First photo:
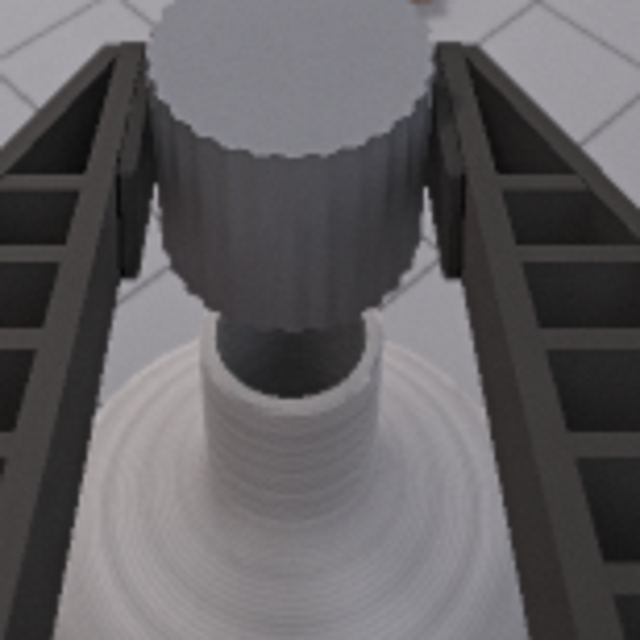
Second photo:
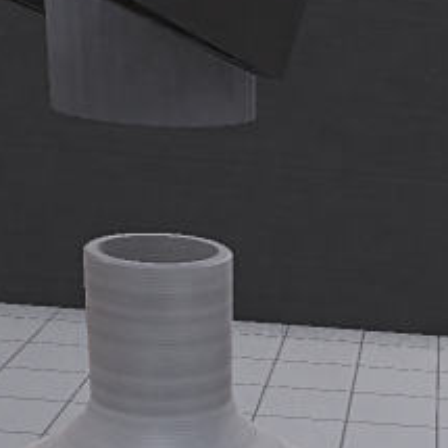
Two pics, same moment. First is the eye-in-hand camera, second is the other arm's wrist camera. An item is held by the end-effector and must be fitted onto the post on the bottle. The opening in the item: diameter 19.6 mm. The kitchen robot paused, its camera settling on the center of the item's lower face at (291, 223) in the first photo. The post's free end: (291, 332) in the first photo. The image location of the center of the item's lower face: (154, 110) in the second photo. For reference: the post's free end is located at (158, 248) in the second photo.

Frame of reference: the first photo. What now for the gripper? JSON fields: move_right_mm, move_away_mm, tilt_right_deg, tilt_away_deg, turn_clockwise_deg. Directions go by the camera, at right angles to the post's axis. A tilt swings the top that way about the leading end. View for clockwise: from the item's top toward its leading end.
{"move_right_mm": 0.0, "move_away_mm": 0.0, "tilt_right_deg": 0, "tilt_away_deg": 0, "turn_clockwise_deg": 0}
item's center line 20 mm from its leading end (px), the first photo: (290, 74)
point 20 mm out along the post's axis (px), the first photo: (291, 204)
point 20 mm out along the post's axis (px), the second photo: (154, 87)
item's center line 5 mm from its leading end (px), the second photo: (153, 68)
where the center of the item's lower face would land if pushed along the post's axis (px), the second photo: (158, 248)
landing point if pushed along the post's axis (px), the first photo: (291, 332)
